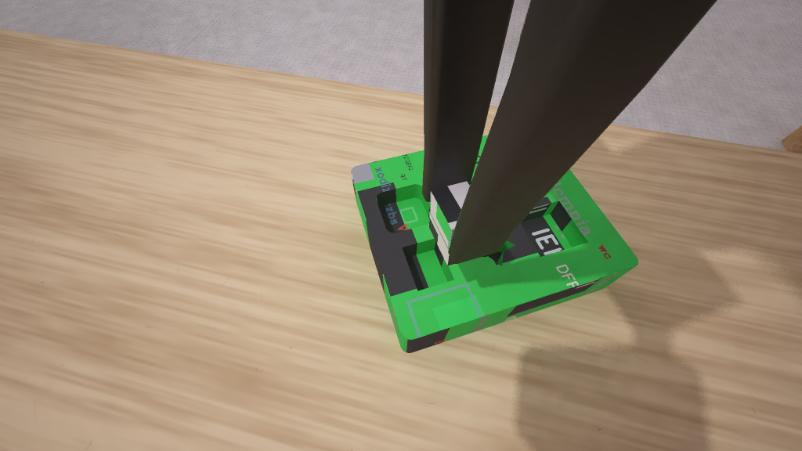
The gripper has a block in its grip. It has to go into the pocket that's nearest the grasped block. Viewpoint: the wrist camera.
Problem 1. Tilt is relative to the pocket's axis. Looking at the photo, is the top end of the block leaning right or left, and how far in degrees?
Left, 5°
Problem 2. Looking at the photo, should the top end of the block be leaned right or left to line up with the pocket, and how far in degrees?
Right, 5°
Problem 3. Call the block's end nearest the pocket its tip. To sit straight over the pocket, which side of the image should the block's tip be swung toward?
Left
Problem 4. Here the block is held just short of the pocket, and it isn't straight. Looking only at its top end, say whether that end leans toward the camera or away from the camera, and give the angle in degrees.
Away from the camera, 7°
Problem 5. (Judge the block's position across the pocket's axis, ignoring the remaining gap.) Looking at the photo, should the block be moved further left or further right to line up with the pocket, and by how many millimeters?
Further left, 11 mm
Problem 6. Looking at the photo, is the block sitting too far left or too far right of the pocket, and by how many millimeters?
Too far right, 11 mm
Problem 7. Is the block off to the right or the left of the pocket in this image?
The right
